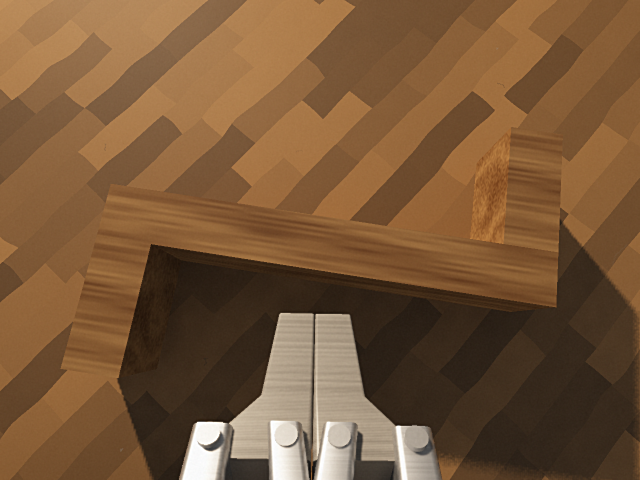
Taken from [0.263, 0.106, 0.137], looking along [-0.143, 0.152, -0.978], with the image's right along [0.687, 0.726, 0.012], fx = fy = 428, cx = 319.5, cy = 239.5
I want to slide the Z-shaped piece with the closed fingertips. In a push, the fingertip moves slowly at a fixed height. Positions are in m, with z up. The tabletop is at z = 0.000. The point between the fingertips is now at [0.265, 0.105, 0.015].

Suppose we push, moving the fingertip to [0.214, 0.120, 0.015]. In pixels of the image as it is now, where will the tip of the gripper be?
[234, 175]

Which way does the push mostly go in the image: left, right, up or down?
up

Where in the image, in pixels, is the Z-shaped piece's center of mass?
[326, 253]

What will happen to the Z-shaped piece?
It slides, and turns clockwise by about 20° (seen from above).
